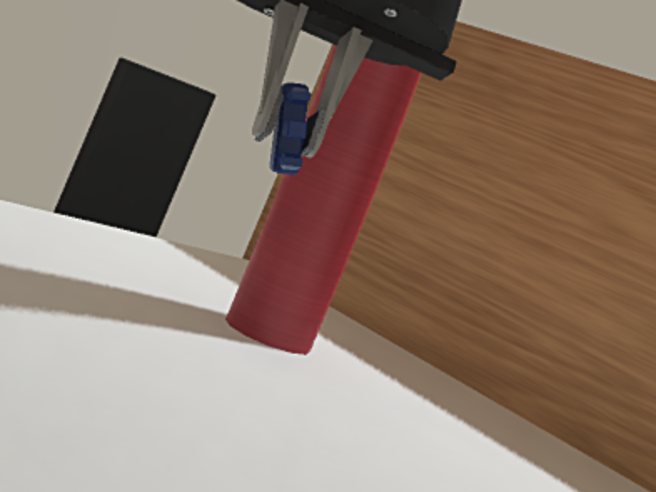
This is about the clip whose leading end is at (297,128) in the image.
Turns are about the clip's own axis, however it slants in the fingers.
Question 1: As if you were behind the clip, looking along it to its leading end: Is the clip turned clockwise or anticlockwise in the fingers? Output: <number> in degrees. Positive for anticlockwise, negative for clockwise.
-15
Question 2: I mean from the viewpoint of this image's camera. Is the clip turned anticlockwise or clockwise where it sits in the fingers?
Anticlockwise
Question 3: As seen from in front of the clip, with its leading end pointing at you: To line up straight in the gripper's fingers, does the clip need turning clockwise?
Yes
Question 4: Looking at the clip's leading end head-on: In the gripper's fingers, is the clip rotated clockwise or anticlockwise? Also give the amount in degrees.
15° anticlockwise
